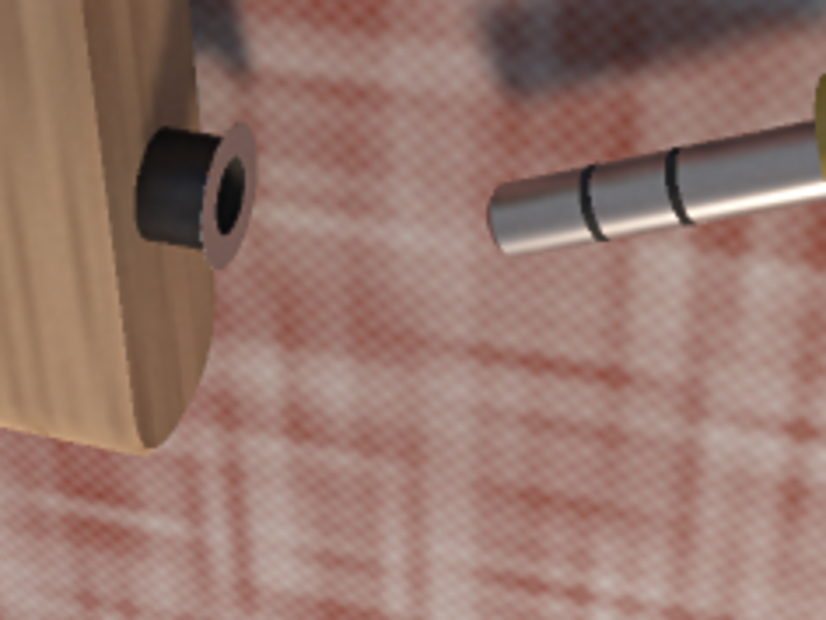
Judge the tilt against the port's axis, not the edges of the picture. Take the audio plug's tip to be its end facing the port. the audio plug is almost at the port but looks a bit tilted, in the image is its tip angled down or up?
its tip is angled down.

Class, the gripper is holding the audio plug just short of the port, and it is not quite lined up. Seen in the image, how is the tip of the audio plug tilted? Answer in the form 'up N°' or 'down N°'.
down 18.3°

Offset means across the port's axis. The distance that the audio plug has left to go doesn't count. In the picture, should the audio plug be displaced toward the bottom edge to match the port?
Yes

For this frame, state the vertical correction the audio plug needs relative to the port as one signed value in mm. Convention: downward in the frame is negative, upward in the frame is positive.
-1.6 mm

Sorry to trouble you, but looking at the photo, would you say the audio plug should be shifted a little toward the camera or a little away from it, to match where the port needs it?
toward

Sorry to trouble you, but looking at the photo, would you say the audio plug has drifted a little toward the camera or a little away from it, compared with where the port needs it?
away

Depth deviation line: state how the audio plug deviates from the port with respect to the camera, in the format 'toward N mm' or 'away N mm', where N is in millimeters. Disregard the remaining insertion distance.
away 2.1 mm

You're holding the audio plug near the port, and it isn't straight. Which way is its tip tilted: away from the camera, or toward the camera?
away

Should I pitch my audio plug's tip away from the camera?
No.

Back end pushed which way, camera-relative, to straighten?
Away from the camera.
